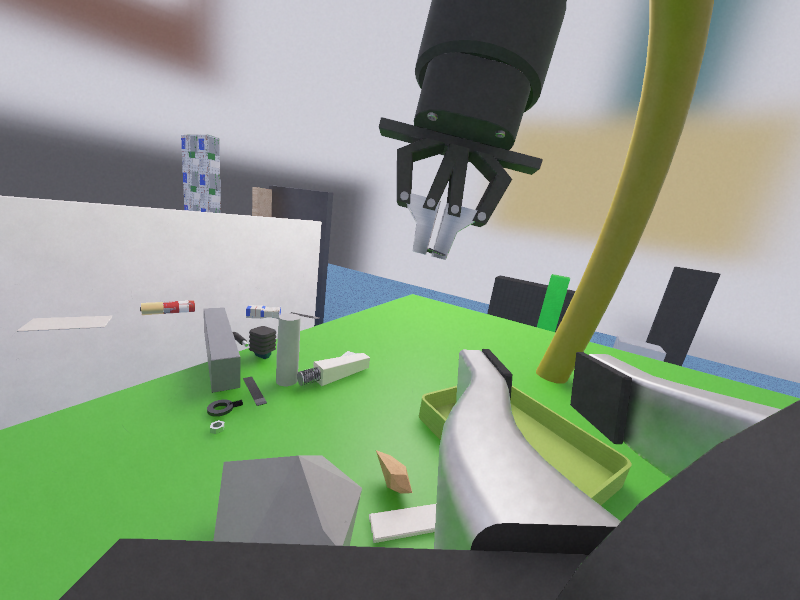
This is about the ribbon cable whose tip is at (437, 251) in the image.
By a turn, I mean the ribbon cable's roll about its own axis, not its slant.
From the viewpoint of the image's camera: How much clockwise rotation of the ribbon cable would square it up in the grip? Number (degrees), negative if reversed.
-8
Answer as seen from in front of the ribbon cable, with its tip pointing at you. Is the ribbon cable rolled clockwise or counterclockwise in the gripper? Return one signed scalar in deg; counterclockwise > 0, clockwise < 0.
-8
